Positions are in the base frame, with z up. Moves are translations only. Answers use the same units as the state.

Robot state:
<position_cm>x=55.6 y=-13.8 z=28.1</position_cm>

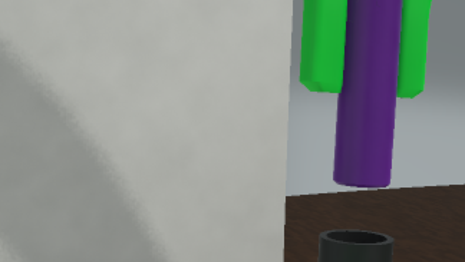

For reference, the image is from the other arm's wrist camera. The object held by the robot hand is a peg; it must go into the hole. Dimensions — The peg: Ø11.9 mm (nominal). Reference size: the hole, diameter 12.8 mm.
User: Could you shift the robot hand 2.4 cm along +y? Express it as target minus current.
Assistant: x=0.0 y=2.4 z=0.0
